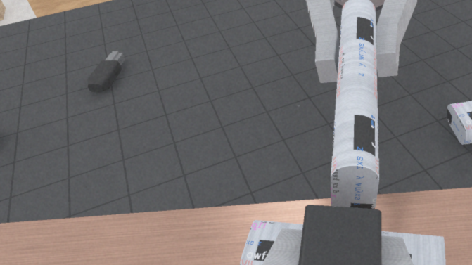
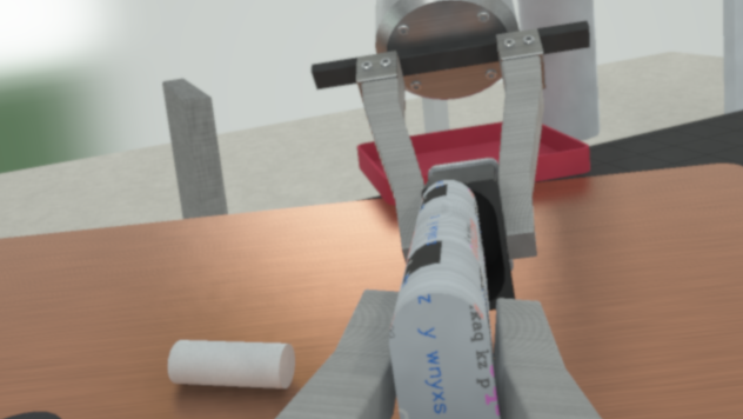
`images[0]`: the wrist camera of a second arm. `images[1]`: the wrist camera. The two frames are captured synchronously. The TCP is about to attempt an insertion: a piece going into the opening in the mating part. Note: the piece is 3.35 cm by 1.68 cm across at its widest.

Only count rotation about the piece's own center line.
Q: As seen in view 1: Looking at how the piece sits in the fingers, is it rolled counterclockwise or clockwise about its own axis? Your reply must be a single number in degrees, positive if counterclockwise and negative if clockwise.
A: -11
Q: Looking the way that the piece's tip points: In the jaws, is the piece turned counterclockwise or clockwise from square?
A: Counterclockwise
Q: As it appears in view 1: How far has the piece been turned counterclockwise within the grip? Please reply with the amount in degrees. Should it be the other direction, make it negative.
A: -11
